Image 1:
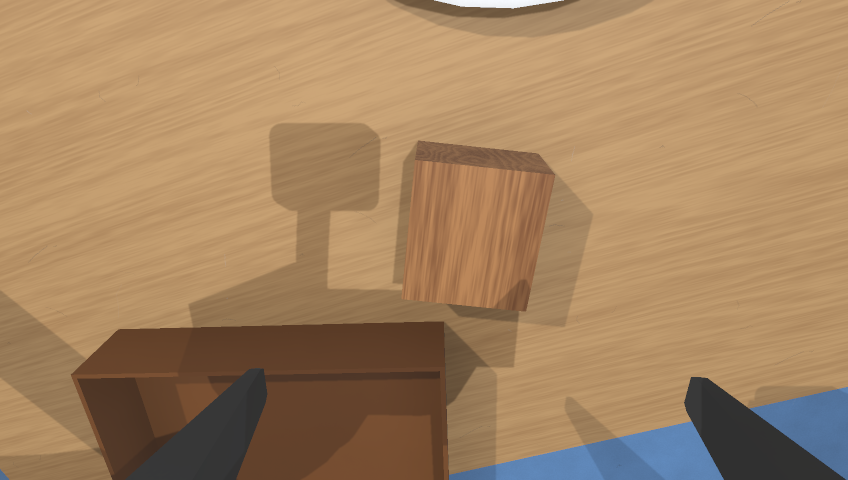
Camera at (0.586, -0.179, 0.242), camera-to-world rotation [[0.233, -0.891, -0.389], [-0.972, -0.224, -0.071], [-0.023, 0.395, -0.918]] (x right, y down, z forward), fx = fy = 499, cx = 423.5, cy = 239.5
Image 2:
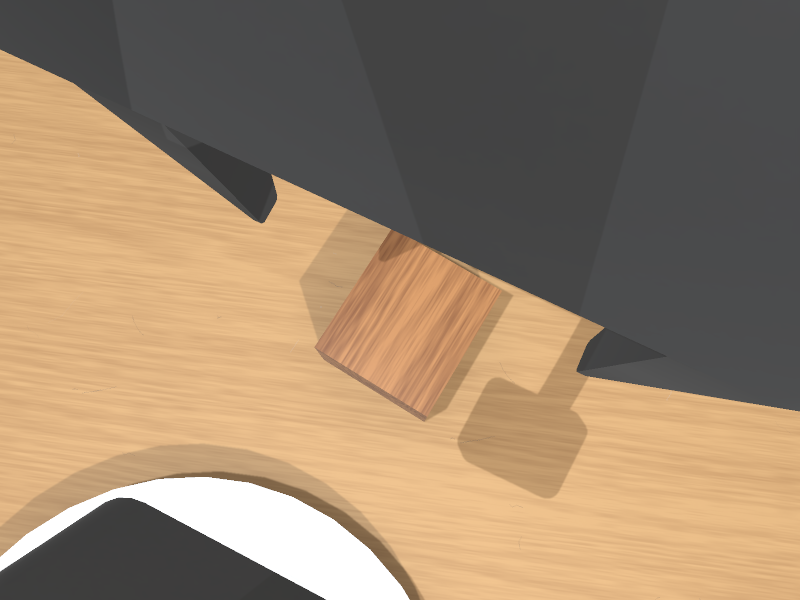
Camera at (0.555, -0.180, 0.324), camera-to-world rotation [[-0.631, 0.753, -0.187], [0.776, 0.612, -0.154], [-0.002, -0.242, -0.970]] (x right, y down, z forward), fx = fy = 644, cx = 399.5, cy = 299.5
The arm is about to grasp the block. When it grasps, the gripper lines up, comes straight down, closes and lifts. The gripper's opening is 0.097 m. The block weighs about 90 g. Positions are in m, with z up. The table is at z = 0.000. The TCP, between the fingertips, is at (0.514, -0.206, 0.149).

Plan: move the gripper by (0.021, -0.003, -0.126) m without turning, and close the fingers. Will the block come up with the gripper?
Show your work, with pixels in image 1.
Open fingertips: (366, 162) and (583, 165)
Their height above the table: 0.023 m
Way in: clear.
The fingers overlap it by 0.015 m from their tips.
Width at the pads: 0.059 m
Once gripped, the pads press on it head-on.
Weight: about 90 g
Center of mass: (471, 224), 0.032 m horizontally from the middle of where it's gripped
The pads can hold that.
Answer: Yes

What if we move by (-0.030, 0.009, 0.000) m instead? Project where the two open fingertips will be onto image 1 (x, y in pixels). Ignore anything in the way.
(219, 467) and (602, 476)

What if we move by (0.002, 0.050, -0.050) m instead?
(158, 239) and (465, 243)

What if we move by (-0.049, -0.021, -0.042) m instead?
(346, 424) and (625, 430)

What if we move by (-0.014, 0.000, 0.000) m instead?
(259, 427) and (661, 436)
